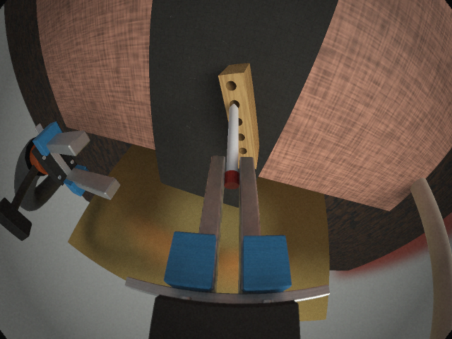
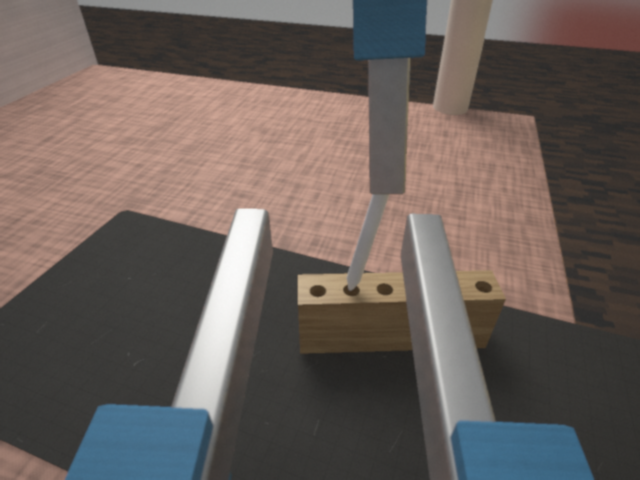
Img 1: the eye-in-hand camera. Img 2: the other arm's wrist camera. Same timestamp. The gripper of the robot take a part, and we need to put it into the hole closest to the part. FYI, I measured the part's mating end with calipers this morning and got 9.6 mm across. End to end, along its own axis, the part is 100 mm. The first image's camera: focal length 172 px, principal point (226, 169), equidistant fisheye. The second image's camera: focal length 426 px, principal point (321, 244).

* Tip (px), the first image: (233, 104)
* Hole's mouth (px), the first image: (234, 104)
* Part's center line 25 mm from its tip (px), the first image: (233, 118)
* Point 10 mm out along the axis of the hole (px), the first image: (232, 108)
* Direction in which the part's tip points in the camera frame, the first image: [0.05, -0.85, 0.53]
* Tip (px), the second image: (350, 289)
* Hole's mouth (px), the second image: (351, 290)
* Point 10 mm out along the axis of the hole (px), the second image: (352, 279)
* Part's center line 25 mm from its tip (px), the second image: (359, 259)
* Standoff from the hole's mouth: 1.3 mm
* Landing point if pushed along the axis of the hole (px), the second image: (350, 290)
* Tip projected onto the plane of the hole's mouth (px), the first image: (234, 104)

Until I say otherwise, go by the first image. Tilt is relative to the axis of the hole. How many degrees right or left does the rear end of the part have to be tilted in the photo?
13° left.

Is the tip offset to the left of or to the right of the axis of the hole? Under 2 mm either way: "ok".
ok

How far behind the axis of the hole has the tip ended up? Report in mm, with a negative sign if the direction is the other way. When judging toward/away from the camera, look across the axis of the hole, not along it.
-0.5

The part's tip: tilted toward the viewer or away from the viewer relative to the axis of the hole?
Toward
